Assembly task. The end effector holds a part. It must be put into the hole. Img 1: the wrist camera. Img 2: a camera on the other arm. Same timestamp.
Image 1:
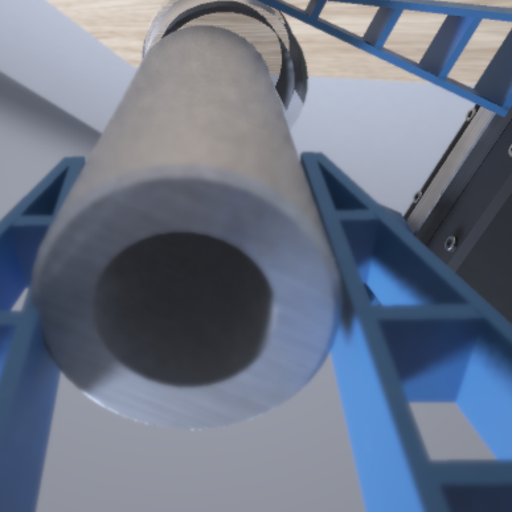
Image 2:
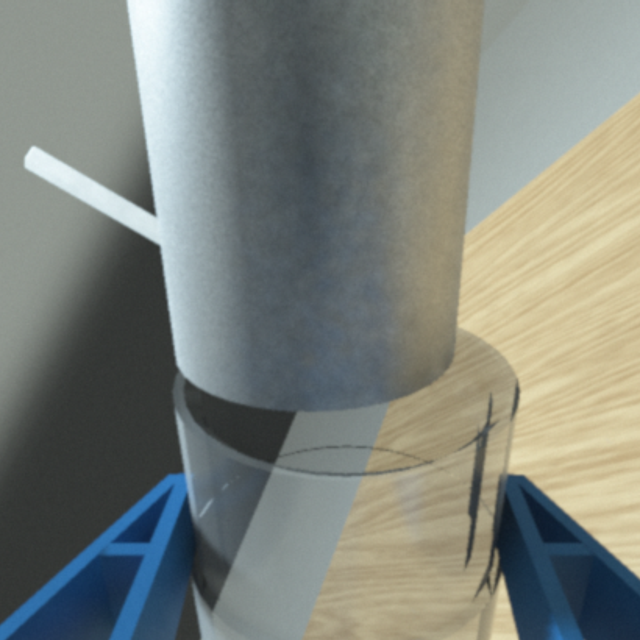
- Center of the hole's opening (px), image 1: (223, 85)
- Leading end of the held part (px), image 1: (202, 95)
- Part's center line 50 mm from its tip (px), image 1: (197, 161)
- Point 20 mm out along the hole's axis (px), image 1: (228, 107)
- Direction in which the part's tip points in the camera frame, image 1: [0.06, -0.33, 0.94]
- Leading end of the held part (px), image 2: (315, 344)
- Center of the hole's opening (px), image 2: (346, 376)
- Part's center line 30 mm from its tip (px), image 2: (310, 108)
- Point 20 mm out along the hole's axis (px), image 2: (346, 231)
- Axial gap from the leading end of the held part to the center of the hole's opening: 0.0026 m
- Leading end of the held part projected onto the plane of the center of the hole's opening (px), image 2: (316, 361)
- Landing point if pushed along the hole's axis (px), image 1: (202, 92)
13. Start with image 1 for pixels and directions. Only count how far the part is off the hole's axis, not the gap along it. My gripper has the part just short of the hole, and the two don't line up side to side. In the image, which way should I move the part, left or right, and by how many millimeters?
Right, 6.1 mm
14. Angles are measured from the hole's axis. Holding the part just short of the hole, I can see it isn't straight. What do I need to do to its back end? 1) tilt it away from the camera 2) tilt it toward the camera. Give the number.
1
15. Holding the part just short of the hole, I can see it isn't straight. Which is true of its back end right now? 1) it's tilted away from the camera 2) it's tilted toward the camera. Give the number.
2
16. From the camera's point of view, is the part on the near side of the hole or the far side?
The far side.
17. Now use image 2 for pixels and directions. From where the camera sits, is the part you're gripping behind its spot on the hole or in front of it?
Behind
